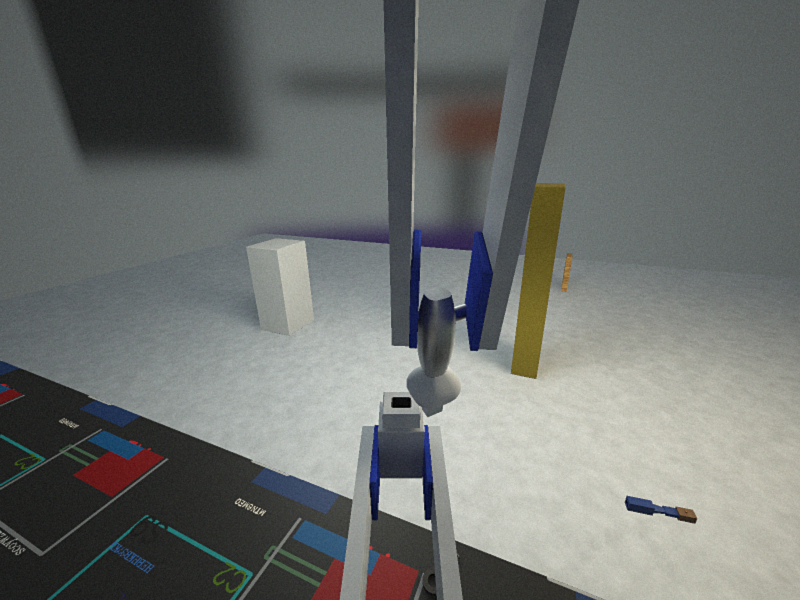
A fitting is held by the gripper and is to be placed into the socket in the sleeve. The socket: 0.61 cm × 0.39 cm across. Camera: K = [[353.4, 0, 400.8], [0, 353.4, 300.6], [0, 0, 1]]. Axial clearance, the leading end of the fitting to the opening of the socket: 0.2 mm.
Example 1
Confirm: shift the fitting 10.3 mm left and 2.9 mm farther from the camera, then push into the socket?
No. Turn the fitting 26 degrees clockwise, as seen from its rear end. Then make that move, and guide it straight in.
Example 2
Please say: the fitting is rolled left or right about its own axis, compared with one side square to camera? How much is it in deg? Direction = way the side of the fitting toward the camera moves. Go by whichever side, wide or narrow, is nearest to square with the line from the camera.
right, 32 degrees
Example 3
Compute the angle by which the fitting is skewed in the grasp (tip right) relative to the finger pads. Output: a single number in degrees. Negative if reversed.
1
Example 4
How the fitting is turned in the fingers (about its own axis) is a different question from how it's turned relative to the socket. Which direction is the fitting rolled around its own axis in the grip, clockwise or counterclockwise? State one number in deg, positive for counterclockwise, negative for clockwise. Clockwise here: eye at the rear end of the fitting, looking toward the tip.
30
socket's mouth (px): (401, 402)
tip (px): (432, 410)
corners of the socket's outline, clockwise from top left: (392, 397), (410, 397), (410, 407), (392, 407)
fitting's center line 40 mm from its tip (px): (437, 308)
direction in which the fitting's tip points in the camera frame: [0.02, 0.84, 0.54]
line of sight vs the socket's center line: 41 degrees
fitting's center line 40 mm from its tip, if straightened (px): (439, 308)
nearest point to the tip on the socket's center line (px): (401, 402)
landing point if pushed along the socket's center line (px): (432, 411)
